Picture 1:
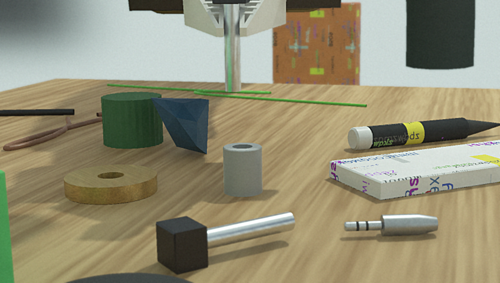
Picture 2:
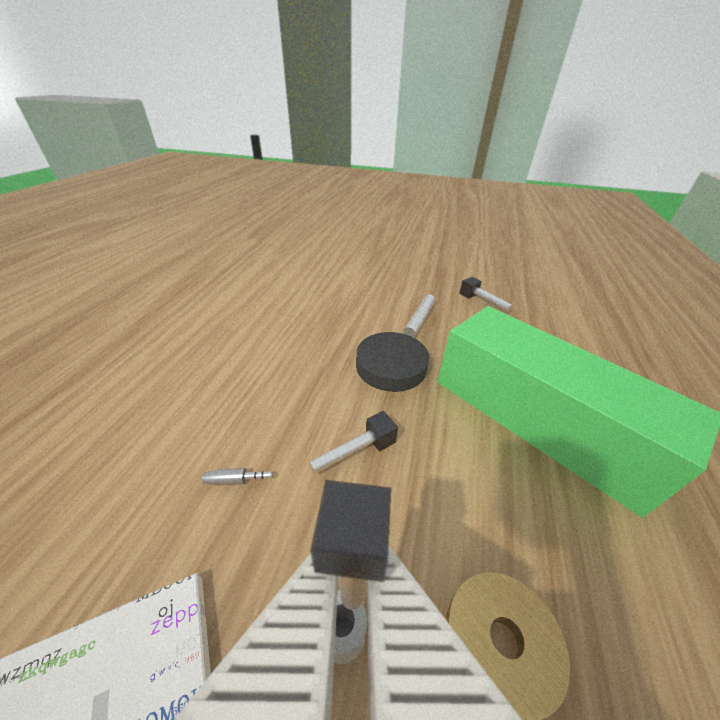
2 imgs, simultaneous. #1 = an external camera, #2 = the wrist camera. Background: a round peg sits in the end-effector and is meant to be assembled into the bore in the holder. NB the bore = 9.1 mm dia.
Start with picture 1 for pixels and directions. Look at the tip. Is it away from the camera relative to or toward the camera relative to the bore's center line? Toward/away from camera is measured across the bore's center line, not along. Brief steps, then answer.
Tip at [233, 90], bore at [242, 146]
Gap along the axis ≈ 25.1 mm
Pushed straight in, it lands at [234, 147]
Its miss has a component of 0.5 px toward the camera
Scale that way ≈ 0.48 px/mm
Offset = 0.5 / 0.48 = 1.0 mm
=> Toward
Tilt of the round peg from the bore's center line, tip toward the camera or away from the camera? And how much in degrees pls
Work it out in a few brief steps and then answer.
If it were straight, the round peg would be seen about 82° from end-on
It's seen about 81° from end-on
Its top leans 82 - 81 = 1° toward the camera, so its tip points away from the camera
=> Away, 1 degree
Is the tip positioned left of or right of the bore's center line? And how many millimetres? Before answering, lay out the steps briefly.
Tip at [233, 90], bore at [242, 146]
Gap along the axis ≈ 25.1 mm
Pushed straight in, it lands at [234, 147]
Its miss has a component of 8.1 px left
Scale that way ≈ 2.26 px/mm
Offset = 8.1 / 2.26 = 3.6 mm
=> Left, 3.6 mm
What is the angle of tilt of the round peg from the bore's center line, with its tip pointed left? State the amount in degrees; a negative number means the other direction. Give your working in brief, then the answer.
Tip at [233, 90]
30 mm back along its center line: [231, 21]
If it were straight, that would be at [231, 20]
The difference has a component of 0.1 px right
At about 2.35 px/mm, that's 0.1 / 2.35 = 0.0 mm
Its top leans asin(0.0 / 30) = 0° that way
=> 0
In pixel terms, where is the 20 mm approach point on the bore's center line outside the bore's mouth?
[241, 101]
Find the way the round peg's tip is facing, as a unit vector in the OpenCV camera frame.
[0.01, 0.97, 0.23]
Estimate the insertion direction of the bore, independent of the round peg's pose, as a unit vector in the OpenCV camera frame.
[0.02, 0.98, 0.21]
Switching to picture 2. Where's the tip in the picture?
[352, 595]
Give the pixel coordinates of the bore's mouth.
[341, 620]
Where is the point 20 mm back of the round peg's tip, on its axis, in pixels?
[352, 570]
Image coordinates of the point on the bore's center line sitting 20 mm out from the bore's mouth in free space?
[340, 604]
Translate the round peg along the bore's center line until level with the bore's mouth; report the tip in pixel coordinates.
[352, 616]
